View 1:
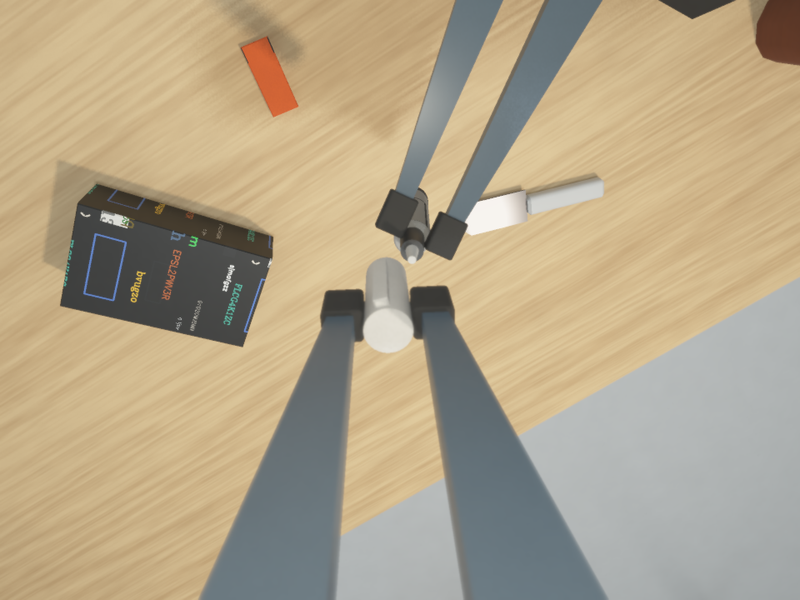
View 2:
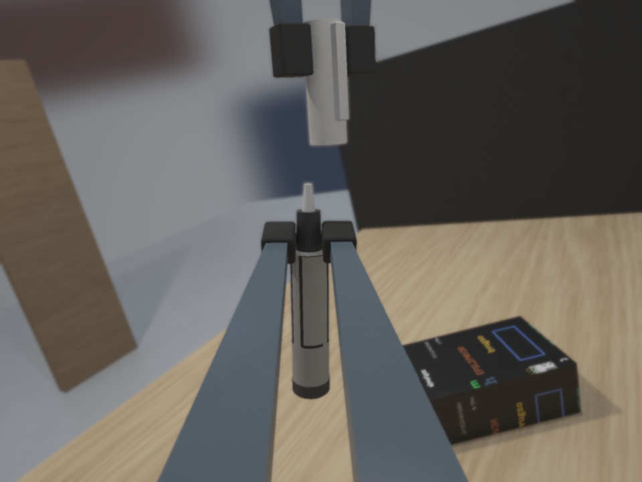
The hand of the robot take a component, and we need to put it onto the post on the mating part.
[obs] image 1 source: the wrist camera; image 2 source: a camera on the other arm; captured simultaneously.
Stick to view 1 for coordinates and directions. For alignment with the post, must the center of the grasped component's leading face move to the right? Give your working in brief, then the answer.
Leading end at (386, 275), post at (412, 260)
Gap along the axis ≈ 13.0 mm
Pushed straight on, it lands at (387, 261)
Its miss has a component of 23.9 px to the left
Scale that way ≈ 2.97 px/mm
Offset = 23.9 / 2.97 = 8.0 mm
So: yes
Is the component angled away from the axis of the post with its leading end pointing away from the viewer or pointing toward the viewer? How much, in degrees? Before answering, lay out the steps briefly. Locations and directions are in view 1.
If it were straight, the component would be seen about 22° from end-on
It's seen about 22° from end-on
Its tail end leans 22 - 22 = 0°
So: 0°
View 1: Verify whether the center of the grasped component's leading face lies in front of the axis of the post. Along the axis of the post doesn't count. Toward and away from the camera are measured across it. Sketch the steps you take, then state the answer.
View 1: leading end at (386, 275), post at (412, 260)
View 2: leading end at (328, 144), post at (308, 184)
Let g be the gap along the axis, d the offset away from view 1's camera, and s the offset to the right in view 1
s ≈ -8.1 mm
In view 1 it looks 5.0 mm out along the axis: 0.35 g + 0.94 d + 0.06 s = 5.0
In view 2 it looks 13.3 mm out along the axis: 0.99 g + 0.11 d - 0.04 s = 13.3
Solving: g = 13.0 mm, d = 1.0 mm
So: no
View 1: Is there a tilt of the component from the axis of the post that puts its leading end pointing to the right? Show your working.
Leading end at (386, 275)
30 mm back along its center line: (387, 317)
If it were straight, that would be at (380, 318)
The difference has a component of 7.0 px to the right
At about 3.77 px/mm, that's 7.0 / 3.77 = 1.9 mm
Its tail end leans asin(1.9 / 30) = 4° that way, so its leading end points to the left
So: no
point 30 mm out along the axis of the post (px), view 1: (411, 296)
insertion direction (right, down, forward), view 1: [0.02, -0.42, 0.91]
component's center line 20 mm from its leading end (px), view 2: (325, 81)
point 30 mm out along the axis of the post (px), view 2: (306, 90)
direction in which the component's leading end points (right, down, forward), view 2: [0.06, 0.96, 0.28]
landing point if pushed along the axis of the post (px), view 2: (328, 182)
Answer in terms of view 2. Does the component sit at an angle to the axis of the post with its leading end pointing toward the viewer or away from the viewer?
away
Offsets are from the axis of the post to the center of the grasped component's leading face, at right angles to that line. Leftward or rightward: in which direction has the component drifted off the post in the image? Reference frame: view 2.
Rightward
